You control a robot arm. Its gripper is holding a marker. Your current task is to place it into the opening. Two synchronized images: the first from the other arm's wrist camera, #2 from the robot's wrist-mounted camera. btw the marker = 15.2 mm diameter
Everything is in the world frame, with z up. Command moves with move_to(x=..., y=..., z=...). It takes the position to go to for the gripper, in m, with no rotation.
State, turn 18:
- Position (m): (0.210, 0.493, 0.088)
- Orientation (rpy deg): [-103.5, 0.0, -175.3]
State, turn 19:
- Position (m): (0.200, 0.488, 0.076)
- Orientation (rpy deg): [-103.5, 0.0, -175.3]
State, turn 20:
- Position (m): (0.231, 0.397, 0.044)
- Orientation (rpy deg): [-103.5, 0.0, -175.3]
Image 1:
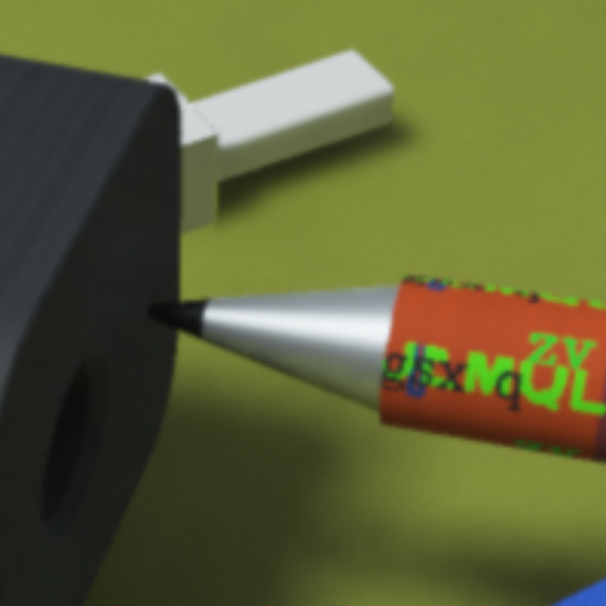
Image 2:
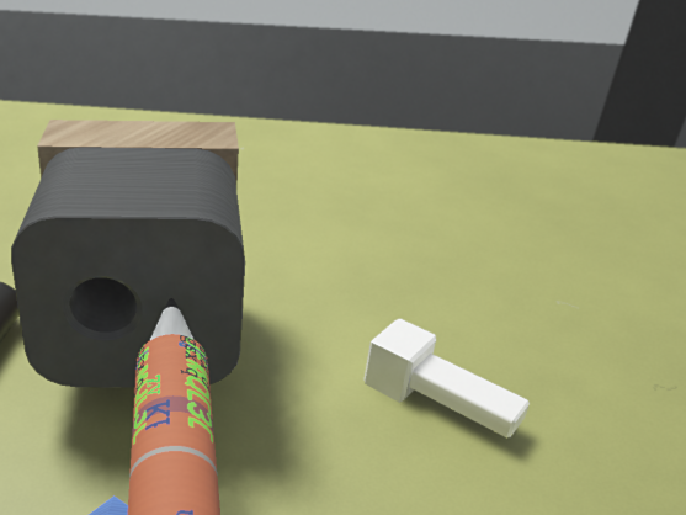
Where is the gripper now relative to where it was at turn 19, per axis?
(0.031, -0.091, -0.032)
